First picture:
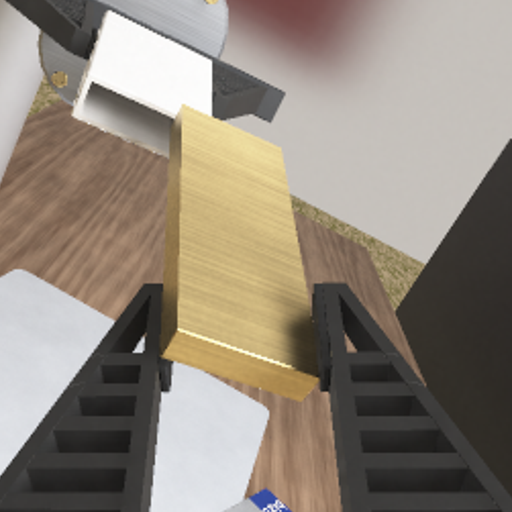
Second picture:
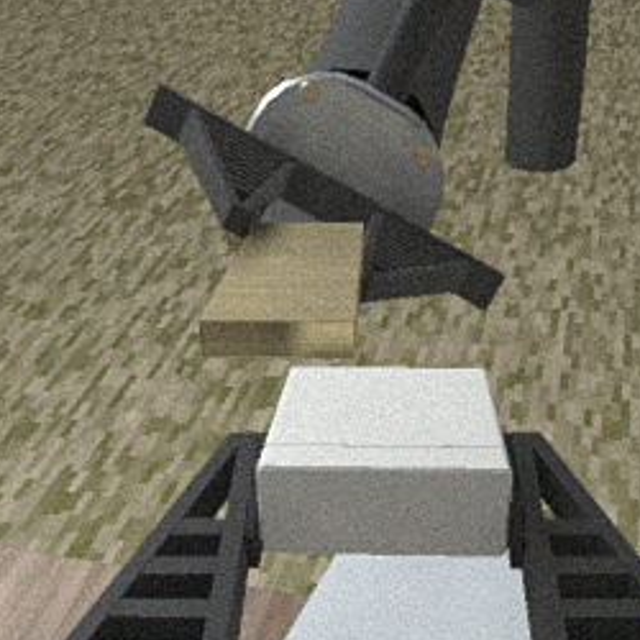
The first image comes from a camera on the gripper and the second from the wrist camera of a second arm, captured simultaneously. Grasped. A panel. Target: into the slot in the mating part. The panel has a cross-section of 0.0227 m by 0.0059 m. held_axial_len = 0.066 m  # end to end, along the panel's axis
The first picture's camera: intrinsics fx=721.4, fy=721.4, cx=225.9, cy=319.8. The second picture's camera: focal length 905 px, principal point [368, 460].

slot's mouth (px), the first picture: [141, 122]
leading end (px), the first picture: [226, 137]
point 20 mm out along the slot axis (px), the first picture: [132, 174]
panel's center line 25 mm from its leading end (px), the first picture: [231, 204]
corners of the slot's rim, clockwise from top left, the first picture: [91, 81], [202, 131], [186, 161], [78, 114]
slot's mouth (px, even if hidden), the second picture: [388, 403]
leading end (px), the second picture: [277, 339]
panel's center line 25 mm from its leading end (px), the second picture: [292, 291]
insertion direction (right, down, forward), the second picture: [-0.04, 0.42, -0.91]
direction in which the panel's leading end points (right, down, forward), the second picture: [-0.01, 0.45, -0.89]
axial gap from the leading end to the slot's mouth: 5.2 mm
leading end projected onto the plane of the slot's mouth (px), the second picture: [272, 351]
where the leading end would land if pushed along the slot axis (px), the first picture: [226, 125]

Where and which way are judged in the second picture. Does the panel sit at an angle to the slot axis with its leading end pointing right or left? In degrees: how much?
right, 2°

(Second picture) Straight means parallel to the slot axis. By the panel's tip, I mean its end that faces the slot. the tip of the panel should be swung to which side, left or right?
left

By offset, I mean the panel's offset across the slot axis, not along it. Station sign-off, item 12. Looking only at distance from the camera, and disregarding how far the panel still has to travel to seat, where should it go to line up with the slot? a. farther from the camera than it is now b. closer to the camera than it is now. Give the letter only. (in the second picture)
a

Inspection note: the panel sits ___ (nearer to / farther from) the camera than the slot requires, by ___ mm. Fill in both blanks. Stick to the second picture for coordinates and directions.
Nearer to, 4.0 mm

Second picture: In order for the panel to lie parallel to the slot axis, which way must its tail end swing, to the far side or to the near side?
far side

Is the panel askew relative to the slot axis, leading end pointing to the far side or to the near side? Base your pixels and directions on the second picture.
far side

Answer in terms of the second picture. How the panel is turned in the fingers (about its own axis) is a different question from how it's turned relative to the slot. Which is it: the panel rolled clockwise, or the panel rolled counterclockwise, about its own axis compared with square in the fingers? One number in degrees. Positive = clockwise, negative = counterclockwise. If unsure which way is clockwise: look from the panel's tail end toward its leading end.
28
